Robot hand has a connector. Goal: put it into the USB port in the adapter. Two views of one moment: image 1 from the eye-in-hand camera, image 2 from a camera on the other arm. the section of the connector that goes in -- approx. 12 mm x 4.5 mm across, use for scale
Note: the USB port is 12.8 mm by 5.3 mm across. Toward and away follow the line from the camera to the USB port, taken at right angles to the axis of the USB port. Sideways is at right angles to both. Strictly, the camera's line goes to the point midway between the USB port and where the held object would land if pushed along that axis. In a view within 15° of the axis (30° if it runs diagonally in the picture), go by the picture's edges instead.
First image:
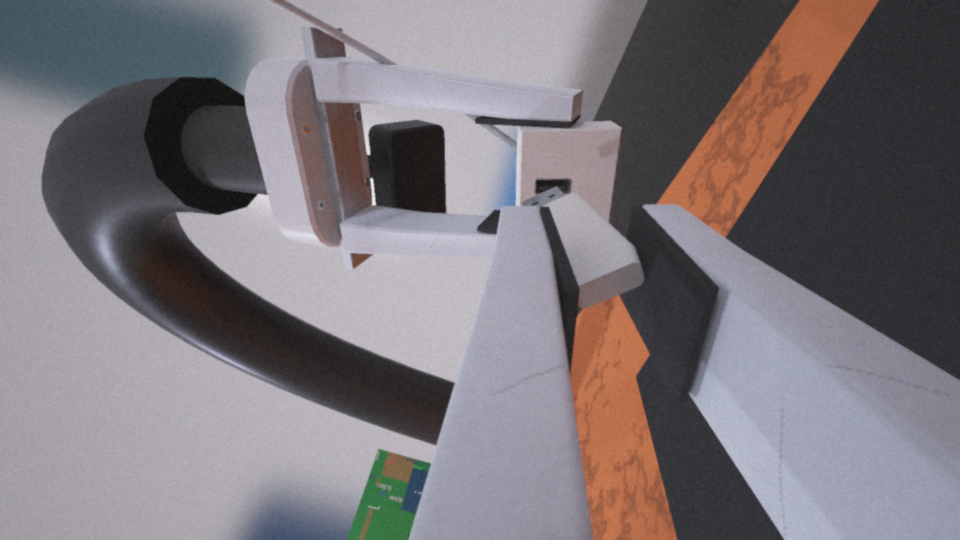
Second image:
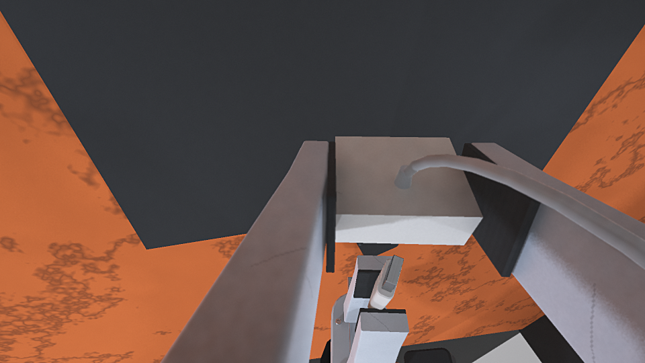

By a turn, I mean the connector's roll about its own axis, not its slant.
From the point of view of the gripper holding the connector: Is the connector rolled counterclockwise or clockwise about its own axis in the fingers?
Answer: counterclockwise
